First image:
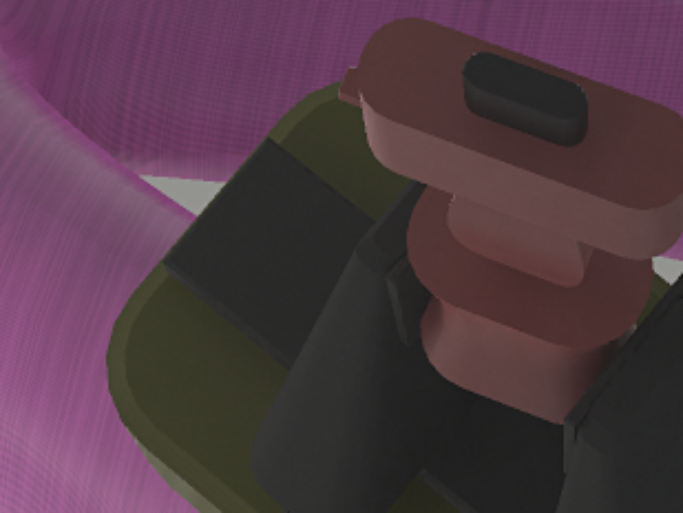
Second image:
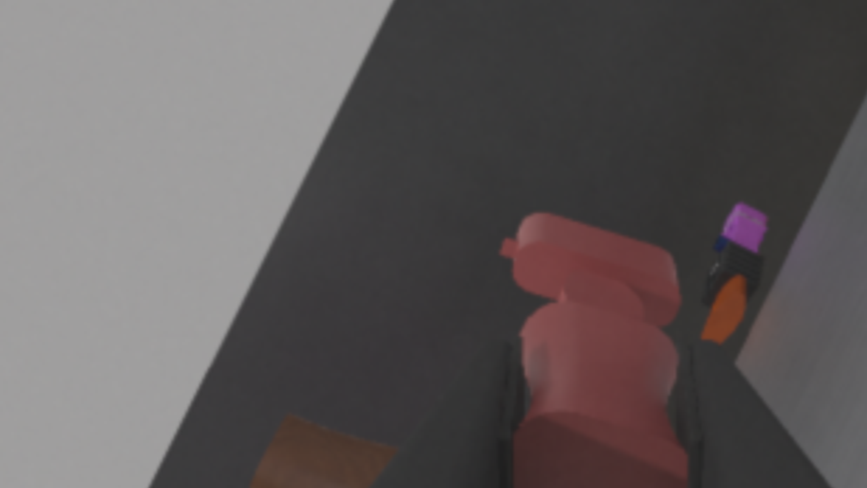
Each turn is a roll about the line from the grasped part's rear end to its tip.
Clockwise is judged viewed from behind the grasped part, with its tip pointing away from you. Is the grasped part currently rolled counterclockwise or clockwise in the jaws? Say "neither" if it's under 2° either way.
clockwise
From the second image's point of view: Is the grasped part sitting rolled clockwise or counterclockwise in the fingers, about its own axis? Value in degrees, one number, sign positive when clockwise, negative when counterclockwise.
18
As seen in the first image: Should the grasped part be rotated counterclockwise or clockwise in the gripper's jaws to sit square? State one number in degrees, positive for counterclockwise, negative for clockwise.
-18
